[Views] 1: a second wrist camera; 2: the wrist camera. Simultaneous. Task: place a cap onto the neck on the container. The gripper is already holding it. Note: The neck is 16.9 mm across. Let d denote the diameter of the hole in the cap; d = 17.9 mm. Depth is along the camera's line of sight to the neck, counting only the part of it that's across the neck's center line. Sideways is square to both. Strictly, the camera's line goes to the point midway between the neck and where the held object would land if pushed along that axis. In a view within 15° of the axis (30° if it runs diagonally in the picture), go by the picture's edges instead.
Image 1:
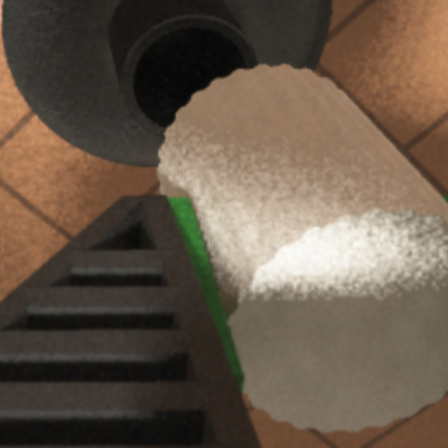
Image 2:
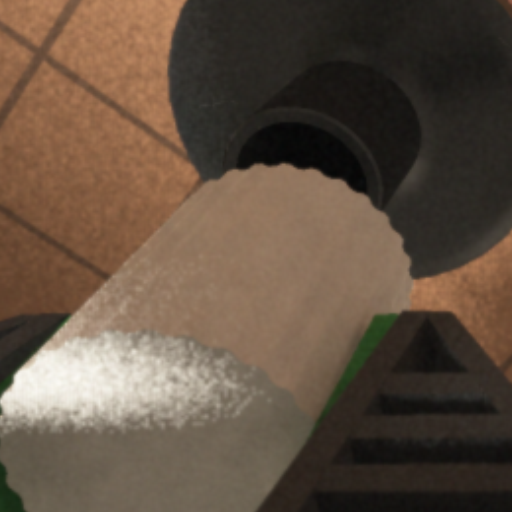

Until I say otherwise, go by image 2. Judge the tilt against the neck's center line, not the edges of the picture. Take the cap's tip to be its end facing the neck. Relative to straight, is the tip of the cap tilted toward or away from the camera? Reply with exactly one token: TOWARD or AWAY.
AWAY
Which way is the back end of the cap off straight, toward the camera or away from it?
Toward the camera, by 3°.
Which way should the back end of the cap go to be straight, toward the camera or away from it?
Away from the camera, by 3°.
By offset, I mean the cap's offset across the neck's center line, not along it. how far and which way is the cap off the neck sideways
4.8 mm right
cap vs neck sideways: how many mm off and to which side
4.8 mm, right
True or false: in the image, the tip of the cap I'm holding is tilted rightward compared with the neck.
False
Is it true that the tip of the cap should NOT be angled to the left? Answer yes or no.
yes
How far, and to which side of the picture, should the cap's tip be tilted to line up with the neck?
2° to the right
